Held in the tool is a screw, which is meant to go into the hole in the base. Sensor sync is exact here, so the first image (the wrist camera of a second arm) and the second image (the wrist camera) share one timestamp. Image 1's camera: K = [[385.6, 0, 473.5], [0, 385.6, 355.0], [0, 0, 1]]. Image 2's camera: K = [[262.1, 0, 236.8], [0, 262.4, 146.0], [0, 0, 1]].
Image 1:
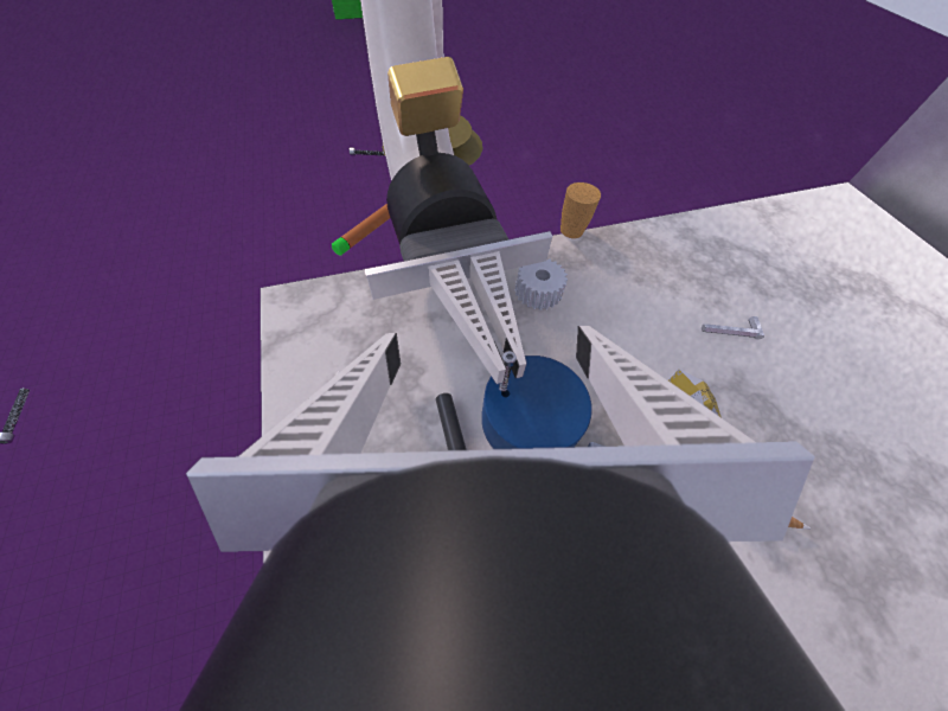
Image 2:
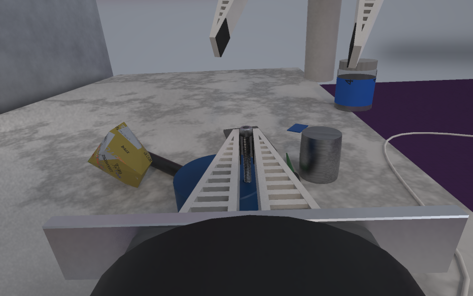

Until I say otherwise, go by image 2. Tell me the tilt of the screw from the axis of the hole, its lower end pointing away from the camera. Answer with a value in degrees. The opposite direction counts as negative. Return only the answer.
0

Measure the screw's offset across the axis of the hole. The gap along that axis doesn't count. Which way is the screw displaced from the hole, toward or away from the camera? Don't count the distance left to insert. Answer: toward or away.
toward

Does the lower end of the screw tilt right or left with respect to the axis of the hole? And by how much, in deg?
0°

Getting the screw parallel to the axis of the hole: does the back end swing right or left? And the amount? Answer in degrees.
0°
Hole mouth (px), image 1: (505, 393)
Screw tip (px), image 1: (502, 388)
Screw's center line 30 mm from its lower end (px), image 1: (508, 364)
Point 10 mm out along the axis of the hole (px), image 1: (507, 386)
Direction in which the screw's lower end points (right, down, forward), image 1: [-0.04, 0.53, 0.85]
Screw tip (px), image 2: (247, 181)
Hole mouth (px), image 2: (246, 180)
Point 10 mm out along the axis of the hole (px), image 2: (246, 168)
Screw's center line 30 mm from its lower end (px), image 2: (246, 140)
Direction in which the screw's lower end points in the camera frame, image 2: [0.05, 0.91, 0.40]
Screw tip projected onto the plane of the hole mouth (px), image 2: (247, 183)
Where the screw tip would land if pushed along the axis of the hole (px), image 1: (502, 389)

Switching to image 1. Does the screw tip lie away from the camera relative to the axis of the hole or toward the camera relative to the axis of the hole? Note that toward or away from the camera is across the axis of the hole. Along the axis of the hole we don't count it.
Away
